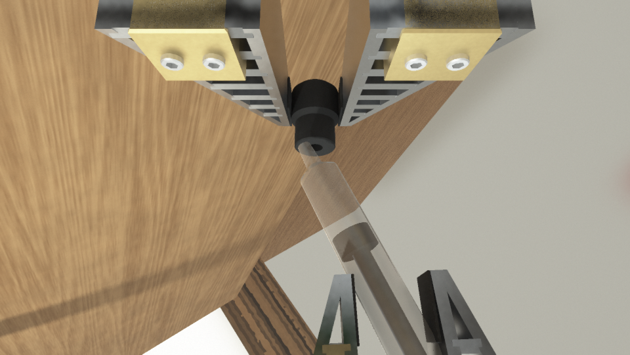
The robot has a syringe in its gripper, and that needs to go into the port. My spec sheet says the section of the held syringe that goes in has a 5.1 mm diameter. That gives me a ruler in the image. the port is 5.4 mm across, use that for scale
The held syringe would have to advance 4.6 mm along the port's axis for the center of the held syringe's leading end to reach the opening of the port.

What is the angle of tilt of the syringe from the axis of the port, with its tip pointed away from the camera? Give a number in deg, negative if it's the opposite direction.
7

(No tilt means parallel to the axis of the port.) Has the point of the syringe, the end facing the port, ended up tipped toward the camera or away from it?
Away from it

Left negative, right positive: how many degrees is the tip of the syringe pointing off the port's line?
-25°

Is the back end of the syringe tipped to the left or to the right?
right

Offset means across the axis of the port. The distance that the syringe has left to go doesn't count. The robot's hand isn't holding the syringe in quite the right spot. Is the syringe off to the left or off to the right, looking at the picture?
It's off to the left.

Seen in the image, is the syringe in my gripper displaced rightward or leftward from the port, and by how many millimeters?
Leftward, 3.7 mm

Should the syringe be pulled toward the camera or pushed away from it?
pushed

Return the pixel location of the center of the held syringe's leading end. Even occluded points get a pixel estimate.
(303, 145)

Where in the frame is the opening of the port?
(315, 147)

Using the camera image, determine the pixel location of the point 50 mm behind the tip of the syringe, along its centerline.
(382, 293)

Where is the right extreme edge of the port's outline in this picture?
(322, 147)

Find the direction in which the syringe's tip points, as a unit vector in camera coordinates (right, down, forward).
[-0.42, -0.80, 0.44]

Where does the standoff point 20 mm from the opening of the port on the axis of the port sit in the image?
(315, 202)

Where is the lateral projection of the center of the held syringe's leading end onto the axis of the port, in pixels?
(315, 159)

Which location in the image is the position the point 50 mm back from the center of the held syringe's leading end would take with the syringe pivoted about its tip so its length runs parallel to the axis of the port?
(301, 314)
